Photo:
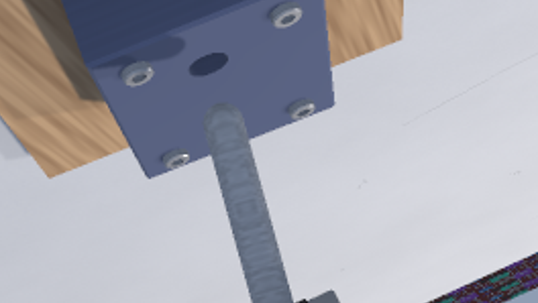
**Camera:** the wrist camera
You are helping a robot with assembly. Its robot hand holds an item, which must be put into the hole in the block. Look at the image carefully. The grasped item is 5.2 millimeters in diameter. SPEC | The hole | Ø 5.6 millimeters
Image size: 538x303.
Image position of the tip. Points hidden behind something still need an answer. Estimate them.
[217, 103]
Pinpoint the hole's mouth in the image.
[208, 64]
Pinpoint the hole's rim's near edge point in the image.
[204, 55]
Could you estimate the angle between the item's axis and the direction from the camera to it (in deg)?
81.5
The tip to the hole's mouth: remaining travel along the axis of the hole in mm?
7.5 mm
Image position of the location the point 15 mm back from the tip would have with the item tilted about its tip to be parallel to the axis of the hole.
[258, 207]
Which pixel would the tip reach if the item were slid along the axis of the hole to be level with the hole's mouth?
[198, 53]
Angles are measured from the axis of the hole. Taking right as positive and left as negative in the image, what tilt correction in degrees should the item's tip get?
-6.3°
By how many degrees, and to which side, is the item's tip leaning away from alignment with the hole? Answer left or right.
6.3 degrees, right
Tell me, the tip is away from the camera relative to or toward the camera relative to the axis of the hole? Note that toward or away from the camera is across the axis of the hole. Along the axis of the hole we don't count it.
Toward
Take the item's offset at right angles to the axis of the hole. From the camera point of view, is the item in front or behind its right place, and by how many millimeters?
In front, 4.1 mm
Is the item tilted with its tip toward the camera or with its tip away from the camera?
It's tilted 15.9° with its tip toward the camera.
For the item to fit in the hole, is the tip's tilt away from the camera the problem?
No
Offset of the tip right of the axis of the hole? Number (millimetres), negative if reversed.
-0.7
